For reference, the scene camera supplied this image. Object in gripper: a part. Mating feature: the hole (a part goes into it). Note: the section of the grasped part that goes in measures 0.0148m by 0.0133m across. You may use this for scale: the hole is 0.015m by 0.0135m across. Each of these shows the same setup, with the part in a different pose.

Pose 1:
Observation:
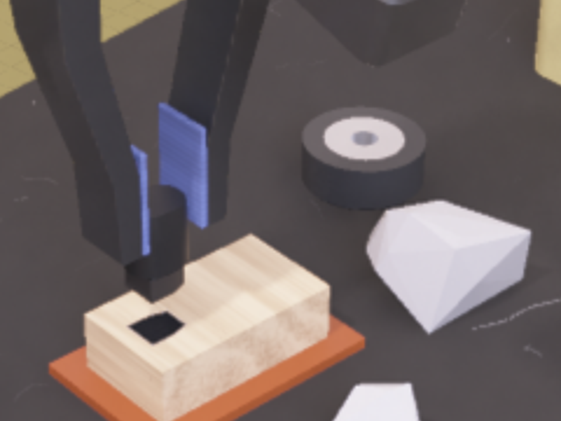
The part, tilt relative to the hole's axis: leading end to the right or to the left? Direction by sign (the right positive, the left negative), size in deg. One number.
0

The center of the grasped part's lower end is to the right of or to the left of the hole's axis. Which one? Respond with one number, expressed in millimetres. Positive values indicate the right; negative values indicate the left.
0.0

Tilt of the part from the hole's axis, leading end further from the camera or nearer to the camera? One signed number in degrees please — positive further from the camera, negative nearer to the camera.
0
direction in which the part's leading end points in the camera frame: [-0.06, 0.83, 0.56]
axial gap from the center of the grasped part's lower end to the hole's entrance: 15.7 mm

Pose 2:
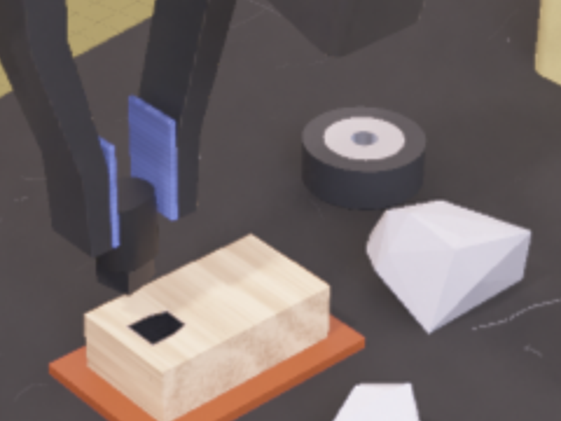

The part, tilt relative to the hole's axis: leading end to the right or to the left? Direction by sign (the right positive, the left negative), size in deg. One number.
0

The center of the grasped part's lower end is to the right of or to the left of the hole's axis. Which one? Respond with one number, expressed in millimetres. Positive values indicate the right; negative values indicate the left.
-8.8

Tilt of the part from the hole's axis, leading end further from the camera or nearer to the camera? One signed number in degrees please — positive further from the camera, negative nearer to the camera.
1
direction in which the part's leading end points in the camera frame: [-0.05, 0.82, 0.57]
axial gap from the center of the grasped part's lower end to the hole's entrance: 16.6 mm
